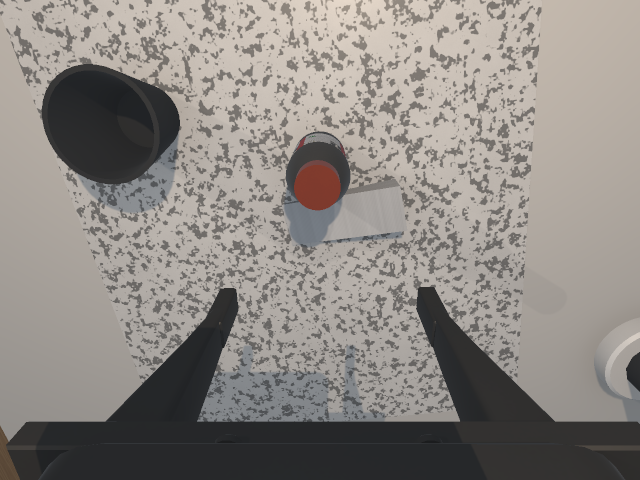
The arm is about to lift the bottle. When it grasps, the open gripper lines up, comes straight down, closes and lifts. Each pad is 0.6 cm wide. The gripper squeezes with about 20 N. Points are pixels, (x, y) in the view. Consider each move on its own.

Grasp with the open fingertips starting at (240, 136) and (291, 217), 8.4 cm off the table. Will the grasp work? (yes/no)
no

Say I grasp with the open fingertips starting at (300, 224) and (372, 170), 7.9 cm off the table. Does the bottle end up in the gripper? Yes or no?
No

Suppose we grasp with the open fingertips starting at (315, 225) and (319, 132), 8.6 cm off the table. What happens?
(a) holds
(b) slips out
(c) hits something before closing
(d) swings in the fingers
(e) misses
a

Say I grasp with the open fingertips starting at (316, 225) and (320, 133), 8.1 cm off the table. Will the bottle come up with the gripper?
Yes.

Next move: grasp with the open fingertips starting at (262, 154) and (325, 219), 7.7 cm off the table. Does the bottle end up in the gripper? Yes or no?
No

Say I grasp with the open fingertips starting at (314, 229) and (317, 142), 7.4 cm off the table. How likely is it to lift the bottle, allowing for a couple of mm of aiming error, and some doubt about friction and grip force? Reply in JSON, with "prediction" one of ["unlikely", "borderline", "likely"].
{"prediction": "likely"}

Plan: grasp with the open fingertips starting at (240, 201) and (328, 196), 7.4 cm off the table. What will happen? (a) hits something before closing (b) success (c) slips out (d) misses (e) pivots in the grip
a

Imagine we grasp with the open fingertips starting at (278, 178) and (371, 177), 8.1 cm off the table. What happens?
It's held firmly, and lifts cleanly.

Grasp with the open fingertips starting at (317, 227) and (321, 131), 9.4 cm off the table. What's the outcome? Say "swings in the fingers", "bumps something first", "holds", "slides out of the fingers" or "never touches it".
holds

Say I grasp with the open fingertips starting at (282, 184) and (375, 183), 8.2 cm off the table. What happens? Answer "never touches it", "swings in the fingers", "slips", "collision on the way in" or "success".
success
